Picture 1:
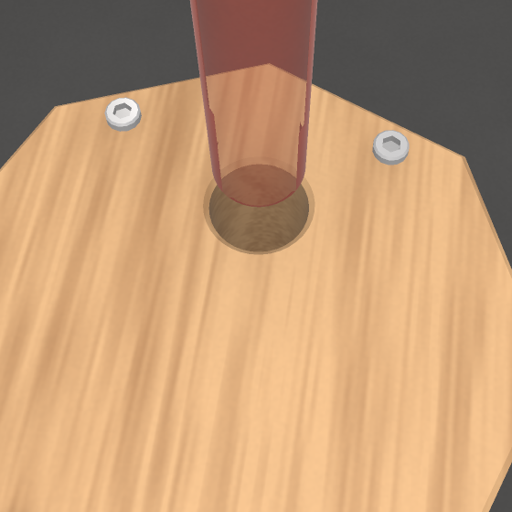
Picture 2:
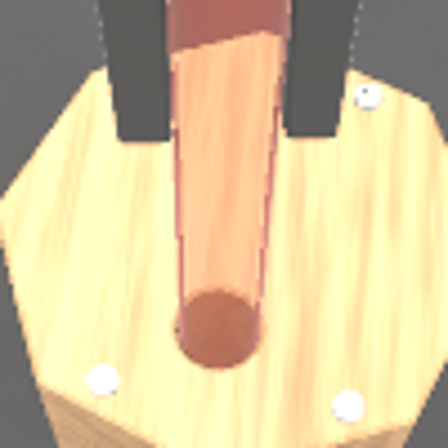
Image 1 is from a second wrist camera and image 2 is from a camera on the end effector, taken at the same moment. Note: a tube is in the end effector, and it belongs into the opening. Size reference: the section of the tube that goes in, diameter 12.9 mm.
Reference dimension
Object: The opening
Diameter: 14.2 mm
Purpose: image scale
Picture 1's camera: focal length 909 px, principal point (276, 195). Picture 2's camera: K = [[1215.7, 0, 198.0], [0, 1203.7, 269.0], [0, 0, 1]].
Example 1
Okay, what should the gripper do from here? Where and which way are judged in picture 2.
Tilt the tube's tail end 3.7° toward the viewer, pivoting on its lower end. Move the tube 3 mm away from the viewer. Then push it straight in.
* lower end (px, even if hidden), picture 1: (258, 167)
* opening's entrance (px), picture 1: (259, 204)
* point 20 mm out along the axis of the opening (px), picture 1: (256, 124)
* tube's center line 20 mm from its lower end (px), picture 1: (256, 89)
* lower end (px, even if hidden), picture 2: (219, 333)
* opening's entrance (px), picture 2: (218, 327)
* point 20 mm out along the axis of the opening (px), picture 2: (220, 277)
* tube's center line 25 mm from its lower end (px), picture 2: (221, 258)
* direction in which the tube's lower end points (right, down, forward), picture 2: [0.00, 0.48, 0.87]
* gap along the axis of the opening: 5 mm
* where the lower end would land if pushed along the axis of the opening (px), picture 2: (218, 344)
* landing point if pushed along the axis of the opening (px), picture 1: (259, 185)
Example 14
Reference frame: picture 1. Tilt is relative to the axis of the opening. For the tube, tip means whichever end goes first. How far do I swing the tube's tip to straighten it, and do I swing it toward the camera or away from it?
3.7°, toward the camera
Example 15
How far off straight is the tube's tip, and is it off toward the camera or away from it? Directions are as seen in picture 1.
3.7°, away from the camera
